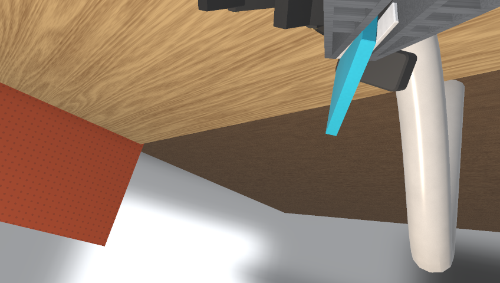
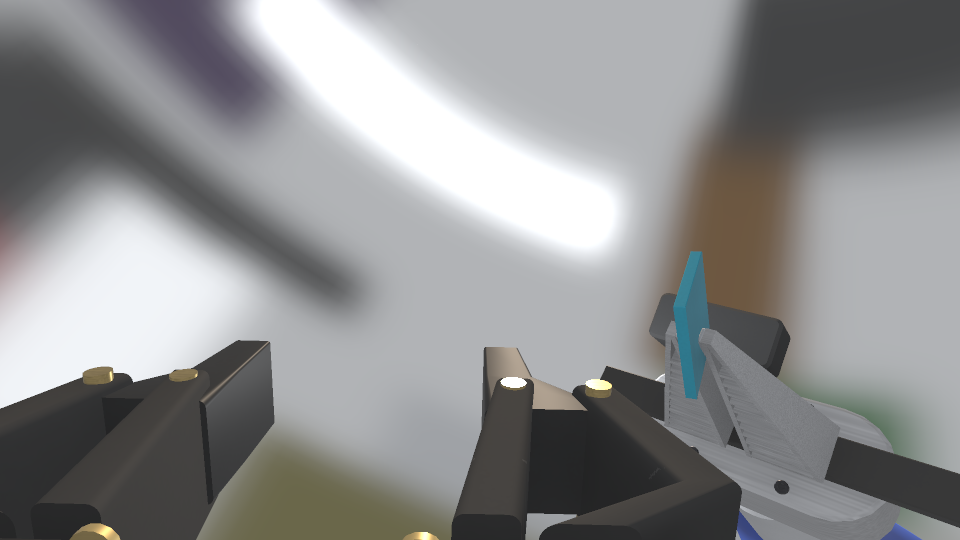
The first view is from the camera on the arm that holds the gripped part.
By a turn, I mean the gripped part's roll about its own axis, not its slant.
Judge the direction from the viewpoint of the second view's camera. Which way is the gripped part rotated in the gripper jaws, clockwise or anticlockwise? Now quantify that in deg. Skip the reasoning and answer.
15° anticlockwise
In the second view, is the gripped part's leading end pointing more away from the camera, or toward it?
toward
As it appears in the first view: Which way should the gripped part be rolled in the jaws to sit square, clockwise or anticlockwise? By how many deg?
15° anticlockwise
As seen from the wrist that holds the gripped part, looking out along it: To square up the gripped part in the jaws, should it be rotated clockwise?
no
